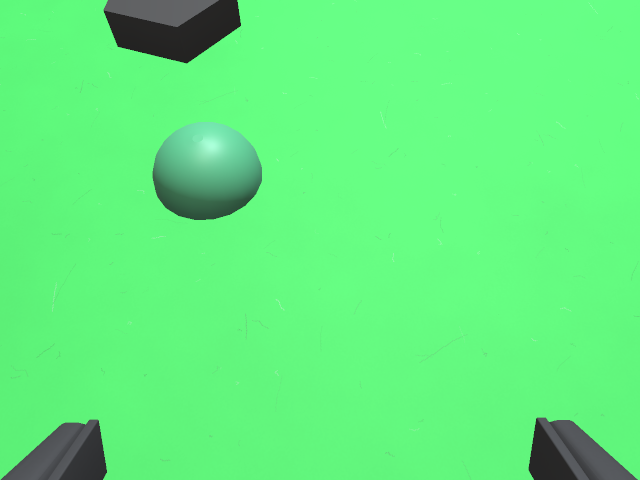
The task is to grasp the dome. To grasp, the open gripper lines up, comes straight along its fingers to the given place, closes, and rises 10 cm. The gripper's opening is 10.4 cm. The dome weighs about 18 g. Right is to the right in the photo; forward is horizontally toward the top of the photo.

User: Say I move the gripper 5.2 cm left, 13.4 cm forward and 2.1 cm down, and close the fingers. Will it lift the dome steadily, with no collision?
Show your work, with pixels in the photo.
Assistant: Open fingertips: (77, 121) and (319, 120)
Their height above the table: 2.4 cm
Way in: clear.
The fingers overlap it by 0.9 cm from their tips.
They meet a corner or a slope.
That's too steep for friction to hold.
Answer: No.
